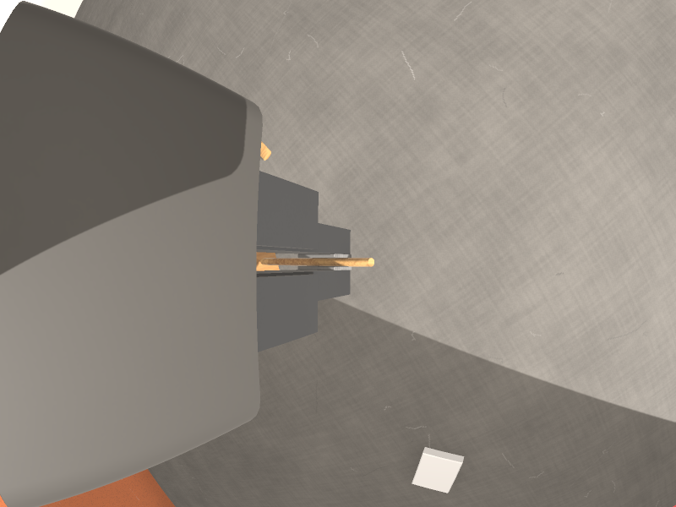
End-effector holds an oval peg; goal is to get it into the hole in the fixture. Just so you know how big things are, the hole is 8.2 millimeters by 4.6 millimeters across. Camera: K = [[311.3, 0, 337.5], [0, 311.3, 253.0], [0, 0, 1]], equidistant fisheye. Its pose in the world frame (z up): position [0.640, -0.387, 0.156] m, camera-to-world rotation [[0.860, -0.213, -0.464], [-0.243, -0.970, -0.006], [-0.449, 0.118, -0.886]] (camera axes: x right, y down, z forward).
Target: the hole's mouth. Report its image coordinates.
(253, 261)

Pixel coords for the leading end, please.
(264, 261)

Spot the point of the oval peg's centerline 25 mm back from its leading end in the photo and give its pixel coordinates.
(302, 261)

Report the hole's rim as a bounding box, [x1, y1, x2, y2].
[248, 257, 258, 265]

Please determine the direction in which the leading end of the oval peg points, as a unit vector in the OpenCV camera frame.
[-0.88, 0.01, 0.47]

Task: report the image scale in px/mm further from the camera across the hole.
1.3

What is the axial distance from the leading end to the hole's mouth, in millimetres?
2.2

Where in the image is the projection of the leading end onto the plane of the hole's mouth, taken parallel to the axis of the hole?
(262, 262)

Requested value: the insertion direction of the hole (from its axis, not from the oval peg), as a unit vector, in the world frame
[-1.00, 0.00, 0.00]

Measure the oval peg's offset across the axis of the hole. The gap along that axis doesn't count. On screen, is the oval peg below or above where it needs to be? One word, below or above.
below

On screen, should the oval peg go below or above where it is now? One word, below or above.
above

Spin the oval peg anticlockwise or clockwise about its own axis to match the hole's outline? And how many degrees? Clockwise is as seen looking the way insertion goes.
8 degrees anticlockwise

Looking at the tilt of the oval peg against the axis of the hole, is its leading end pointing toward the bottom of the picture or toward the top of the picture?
up

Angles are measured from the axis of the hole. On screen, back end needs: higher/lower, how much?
Higher, 12°

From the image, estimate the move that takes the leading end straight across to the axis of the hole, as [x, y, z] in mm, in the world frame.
[0.0, 1.4, 6.4]

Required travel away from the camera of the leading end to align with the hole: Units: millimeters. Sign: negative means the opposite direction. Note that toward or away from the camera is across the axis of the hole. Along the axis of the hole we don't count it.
-6.3

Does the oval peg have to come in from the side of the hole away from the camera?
Yes

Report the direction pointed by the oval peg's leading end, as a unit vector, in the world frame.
[-0.98, 0.20, -0.02]

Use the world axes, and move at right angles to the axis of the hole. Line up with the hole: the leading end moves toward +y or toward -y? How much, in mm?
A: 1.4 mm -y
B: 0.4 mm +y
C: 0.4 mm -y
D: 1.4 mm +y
D
